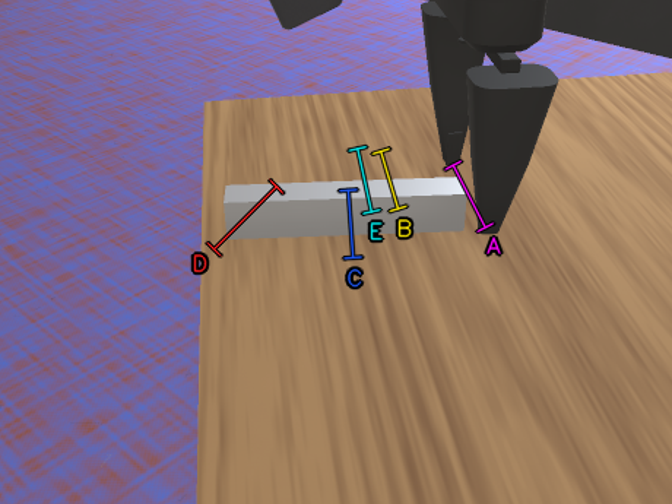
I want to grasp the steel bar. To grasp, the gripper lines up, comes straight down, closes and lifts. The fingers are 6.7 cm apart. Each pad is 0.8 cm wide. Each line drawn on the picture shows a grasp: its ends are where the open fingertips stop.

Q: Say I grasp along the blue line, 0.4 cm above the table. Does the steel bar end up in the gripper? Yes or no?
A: Yes
